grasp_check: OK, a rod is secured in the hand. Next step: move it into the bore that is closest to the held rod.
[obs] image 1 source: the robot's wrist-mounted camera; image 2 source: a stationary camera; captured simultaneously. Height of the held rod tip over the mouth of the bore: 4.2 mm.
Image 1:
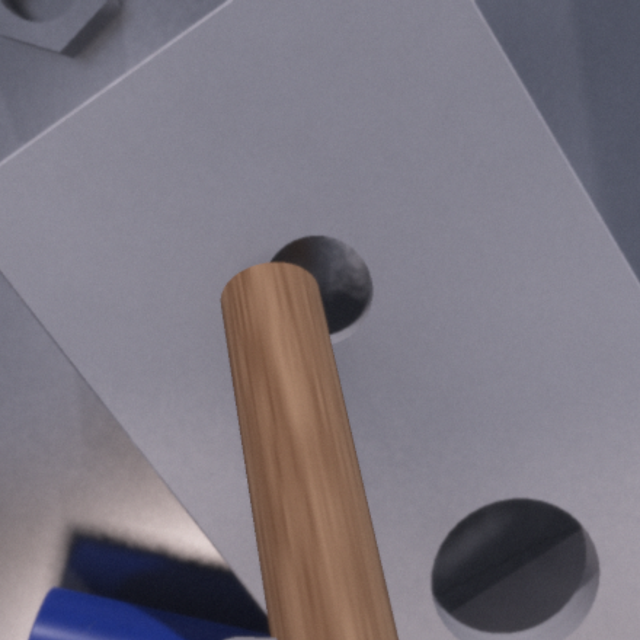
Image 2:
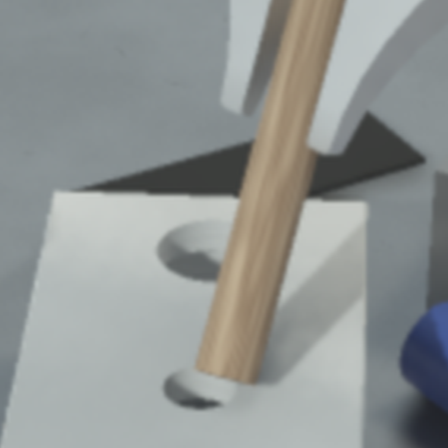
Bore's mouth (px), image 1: (317, 291)
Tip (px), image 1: (270, 298)
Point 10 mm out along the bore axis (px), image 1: (317, 303)
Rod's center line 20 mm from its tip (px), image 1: (297, 443)
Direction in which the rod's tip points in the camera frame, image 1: [-0.21, -0.80, 0.56]
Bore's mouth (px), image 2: (199, 387)
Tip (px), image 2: (224, 377)
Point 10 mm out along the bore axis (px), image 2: (199, 339)
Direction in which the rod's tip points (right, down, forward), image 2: [-0.26, 0.97, -0.03]
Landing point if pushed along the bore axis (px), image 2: (224, 398)
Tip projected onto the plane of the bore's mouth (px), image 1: (272, 293)

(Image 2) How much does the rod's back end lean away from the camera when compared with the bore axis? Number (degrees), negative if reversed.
38

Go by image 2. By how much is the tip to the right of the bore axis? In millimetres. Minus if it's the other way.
4.3

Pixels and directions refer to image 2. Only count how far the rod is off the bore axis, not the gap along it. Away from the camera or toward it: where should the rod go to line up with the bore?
Away from it

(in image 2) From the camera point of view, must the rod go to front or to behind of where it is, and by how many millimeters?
To behind, 3.0 mm
